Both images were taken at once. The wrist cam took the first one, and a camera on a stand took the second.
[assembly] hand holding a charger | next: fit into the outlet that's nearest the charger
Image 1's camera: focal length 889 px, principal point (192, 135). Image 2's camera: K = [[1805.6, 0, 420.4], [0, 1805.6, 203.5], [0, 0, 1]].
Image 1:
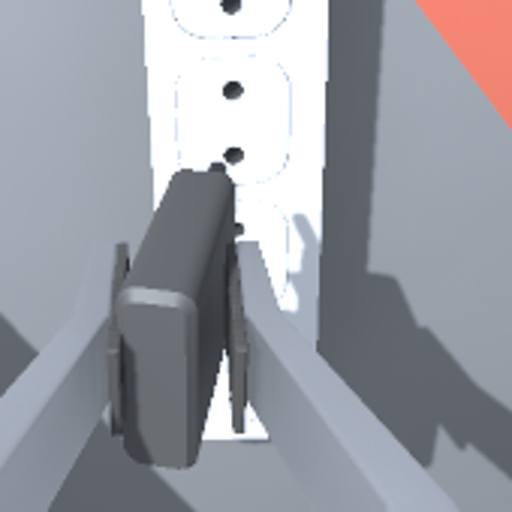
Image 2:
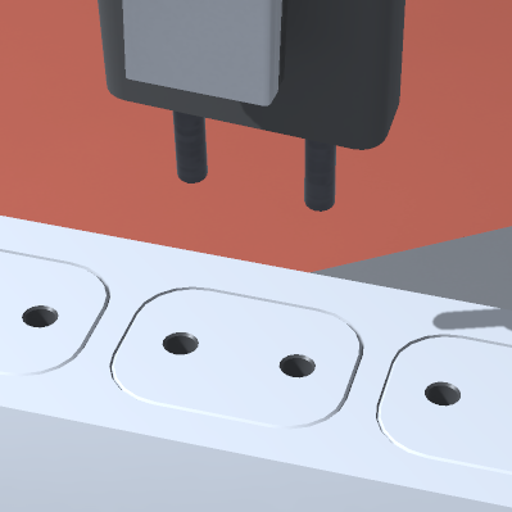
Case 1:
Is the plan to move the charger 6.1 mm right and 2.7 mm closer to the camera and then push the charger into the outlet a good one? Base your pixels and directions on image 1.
No. Swing the charger's tail end 13° right, pivoting on its leading end. Then make that move, and guide it straight in.
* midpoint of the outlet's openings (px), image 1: (233, 123)
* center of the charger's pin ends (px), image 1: (218, 204)
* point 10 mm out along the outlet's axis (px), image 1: (235, 140)
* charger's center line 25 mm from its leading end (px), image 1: (197, 267)
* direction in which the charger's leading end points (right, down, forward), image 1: [0.20, -0.44, 0.87]
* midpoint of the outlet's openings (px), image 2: (238, 354)
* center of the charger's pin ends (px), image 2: (255, 188)
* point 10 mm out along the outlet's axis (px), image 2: (240, 304)
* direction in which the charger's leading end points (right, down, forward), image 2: [-0.05, 0.68, 0.73]
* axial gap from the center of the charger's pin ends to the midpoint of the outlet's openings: 36.0 mm
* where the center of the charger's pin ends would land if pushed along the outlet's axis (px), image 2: (248, 381)
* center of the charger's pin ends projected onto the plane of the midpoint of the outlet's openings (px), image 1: (211, 135)
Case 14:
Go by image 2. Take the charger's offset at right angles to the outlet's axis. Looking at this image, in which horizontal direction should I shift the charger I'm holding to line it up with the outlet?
To the left.
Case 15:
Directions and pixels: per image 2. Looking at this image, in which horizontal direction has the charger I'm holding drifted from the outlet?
To the right.
